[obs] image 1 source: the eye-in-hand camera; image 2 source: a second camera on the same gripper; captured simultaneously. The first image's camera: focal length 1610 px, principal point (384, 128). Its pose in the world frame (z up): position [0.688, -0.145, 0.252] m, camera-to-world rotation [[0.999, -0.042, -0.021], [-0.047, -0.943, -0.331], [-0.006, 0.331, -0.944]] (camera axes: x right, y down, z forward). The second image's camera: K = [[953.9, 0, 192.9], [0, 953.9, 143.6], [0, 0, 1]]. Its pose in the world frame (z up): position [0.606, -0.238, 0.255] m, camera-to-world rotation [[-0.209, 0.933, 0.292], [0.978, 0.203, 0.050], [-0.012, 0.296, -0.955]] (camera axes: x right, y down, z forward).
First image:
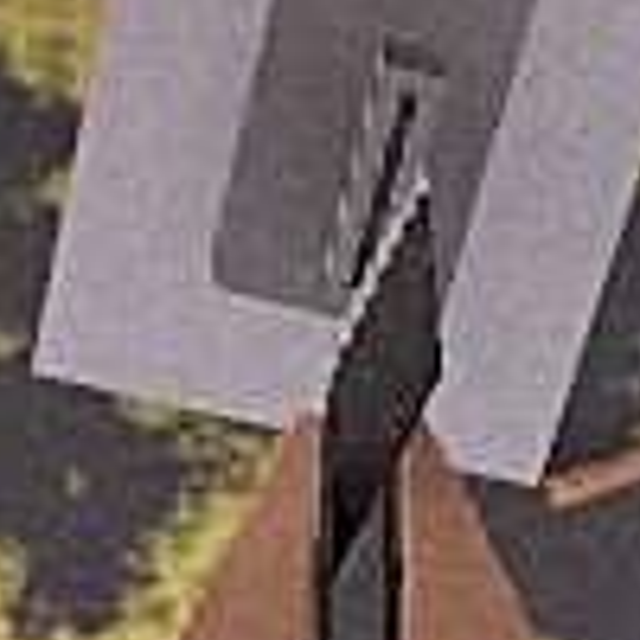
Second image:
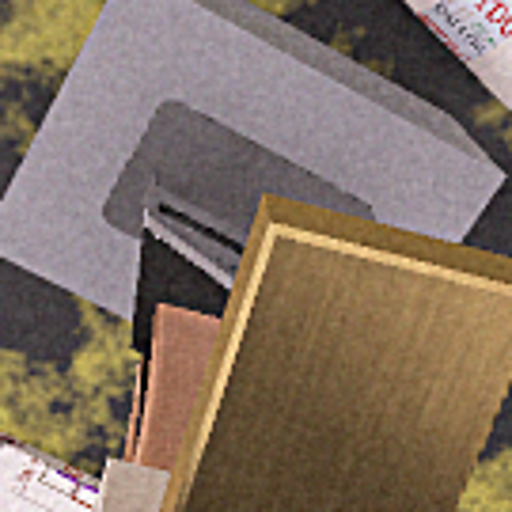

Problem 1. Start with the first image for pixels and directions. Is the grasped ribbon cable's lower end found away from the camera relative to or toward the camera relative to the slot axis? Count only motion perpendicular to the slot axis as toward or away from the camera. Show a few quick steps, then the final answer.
The first image: leading end at (376, 256), slot at (383, 193)
The second image: leading end at (195, 245), slot at (214, 236)
Let g be the gap along the axis, d the offset away from the first image's camera, and s the offset to the right in the first image
s ≈ -0.6 mm
In the first image it looks 7.5 mm out along the axis: 0.37 g + 0.93 d = 7.5
In the second image it looks 1.9 mm out along the axis: 0.39 g - 0.28 d + 0.88 s = 1.9
Solving: g = 9.3 mm, d = 4.3 mm
Final answer: away

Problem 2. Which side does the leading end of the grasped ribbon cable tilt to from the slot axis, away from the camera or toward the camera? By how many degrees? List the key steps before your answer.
If it were straight, the grasped ribbon cable would be seen about 24° from end-on
It's seen about 23° from end-on
Its tail end leans 24 - 23 = 1° toward the camera, so its leading end points away from the camera
Final answer: 1° away

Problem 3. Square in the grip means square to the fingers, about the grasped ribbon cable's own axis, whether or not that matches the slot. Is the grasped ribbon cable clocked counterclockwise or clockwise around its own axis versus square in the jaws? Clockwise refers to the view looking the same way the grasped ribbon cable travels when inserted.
clockwise

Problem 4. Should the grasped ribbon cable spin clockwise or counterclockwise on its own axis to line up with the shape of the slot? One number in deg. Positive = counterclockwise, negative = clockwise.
10

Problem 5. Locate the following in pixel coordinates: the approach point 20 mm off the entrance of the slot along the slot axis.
(381, 259)

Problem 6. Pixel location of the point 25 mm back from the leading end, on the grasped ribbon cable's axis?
(377, 348)

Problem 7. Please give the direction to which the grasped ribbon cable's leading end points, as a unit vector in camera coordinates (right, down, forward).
[0.00, -0.31, 0.95]

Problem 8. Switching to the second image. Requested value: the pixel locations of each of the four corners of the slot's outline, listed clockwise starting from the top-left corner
(161, 203), (271, 260), (266, 268), (157, 211)

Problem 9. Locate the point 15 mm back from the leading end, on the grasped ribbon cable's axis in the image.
(196, 278)

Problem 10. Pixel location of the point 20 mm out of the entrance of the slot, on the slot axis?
(215, 276)

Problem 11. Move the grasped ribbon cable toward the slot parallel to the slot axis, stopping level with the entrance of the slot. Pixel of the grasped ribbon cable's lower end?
(196, 228)

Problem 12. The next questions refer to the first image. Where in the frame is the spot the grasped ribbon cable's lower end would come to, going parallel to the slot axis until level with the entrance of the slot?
(377, 225)
